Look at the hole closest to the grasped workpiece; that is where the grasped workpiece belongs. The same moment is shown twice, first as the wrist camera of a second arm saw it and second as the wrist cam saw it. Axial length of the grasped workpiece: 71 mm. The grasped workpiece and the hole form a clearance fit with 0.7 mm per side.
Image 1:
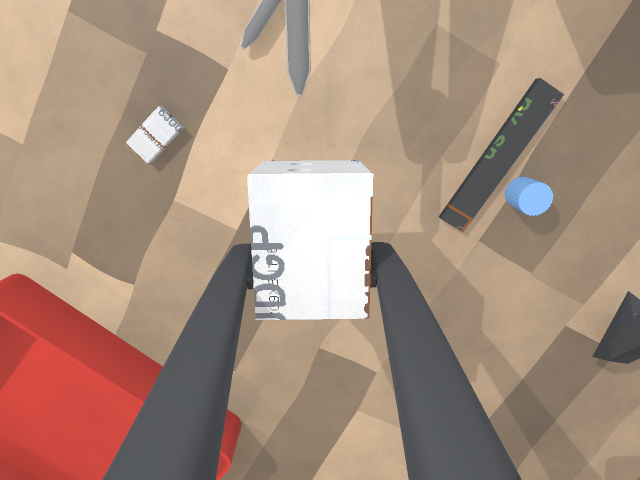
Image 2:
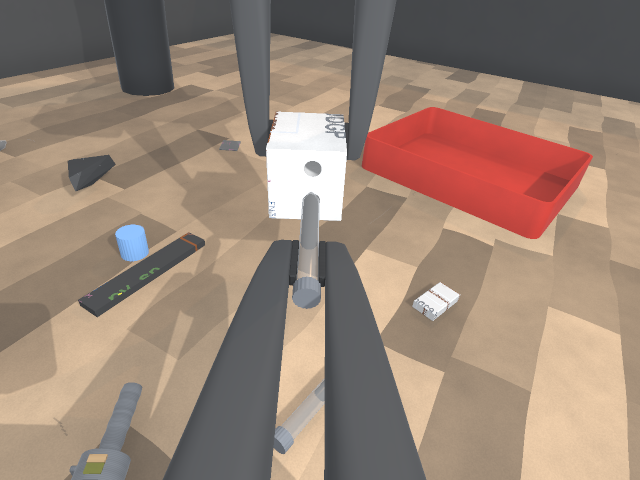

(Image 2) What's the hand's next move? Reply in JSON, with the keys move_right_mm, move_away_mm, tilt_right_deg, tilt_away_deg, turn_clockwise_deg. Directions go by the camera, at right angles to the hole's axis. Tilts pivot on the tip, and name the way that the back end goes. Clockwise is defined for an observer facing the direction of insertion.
{"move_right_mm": 0.1, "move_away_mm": -0.3, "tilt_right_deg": 0, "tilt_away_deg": 0, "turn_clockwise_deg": 0}
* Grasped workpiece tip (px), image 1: (299, 96)
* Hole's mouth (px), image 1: (300, 169)
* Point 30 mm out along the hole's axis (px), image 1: (298, 79)
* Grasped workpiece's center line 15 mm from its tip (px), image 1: (298, 48)
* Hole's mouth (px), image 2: (312, 168)
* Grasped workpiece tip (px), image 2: (311, 193)
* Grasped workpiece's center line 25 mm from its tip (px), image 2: (309, 223)
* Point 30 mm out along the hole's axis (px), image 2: (311, 198)
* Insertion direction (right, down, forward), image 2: [0.01, -0.61, 0.79]
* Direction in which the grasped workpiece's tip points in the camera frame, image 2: [0.01, -0.61, 0.79]
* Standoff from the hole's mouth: 24.6 mm
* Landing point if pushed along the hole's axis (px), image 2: (312, 169)
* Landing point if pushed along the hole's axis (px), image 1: (301, 169)
